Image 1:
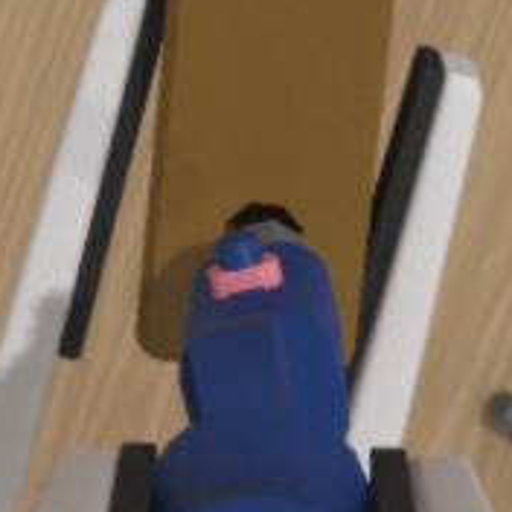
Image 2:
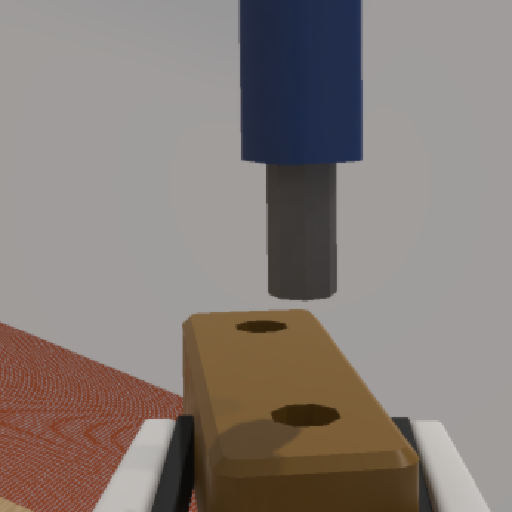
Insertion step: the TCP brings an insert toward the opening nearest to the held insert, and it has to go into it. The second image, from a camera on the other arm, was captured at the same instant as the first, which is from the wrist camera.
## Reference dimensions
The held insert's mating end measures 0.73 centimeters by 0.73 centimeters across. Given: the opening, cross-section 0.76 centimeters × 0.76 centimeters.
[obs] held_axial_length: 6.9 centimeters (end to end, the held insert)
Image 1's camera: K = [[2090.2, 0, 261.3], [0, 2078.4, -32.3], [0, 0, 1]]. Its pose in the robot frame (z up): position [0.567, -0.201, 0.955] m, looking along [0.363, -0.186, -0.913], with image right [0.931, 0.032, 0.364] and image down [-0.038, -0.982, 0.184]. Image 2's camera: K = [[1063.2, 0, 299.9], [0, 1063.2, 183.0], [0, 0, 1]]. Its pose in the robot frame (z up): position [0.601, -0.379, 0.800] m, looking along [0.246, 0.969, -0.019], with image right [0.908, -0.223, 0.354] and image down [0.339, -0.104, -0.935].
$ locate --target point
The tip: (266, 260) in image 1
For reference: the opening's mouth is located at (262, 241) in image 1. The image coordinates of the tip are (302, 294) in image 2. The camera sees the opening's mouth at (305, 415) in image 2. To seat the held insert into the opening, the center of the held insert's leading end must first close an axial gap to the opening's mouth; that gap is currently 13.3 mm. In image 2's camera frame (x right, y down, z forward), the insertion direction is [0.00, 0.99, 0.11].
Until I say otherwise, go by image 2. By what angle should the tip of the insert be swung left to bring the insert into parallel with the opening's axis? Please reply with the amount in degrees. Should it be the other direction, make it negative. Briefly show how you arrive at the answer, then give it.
Tip at (302, 294)
30 mm back along its center line: (299, 28)
If it were straight, that would be at (302, 28)
The difference has a component of 2.3 px left
At about 9.01 px/mm, that's 2.3 / 9.01 = 0.3 mm
Its back end leans asin(0.3 / 30) = 1° that way, so its tip points right
So: +1

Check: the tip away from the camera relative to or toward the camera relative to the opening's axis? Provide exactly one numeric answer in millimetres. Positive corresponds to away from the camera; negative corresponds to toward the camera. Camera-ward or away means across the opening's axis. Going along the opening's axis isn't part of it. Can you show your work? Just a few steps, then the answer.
Image 2: tip at (302, 294), opening at (305, 415)
Image 1: tip at (266, 260), opening at (262, 241)
Let g be the gap along the axis, d the offset away from image 2's camera, and s the offset to the right in image 2
s ≈ -0.3 mm
In image 2 it looks 13.5 mm out along the axis: 0.95 g + 0.32 d = 13.5
In image 1 it looks 1.7 mm out along the axis: 0.31 g - 0.92 d + 0.24 s = 1.7
Solving: g = 13.3 mm, d = 2.6 mm
So: +2.6
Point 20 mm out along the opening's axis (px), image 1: (262, 312)
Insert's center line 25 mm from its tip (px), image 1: (265, 358)
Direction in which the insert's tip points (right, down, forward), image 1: [0.01, -0.17, 0.98]
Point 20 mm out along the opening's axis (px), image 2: (305, 240)
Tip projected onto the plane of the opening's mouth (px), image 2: (303, 407)
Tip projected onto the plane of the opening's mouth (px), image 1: (266, 215)

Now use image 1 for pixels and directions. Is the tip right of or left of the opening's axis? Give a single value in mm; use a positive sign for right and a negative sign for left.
+0.4

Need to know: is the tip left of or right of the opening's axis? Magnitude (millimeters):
Right, 0.4 mm
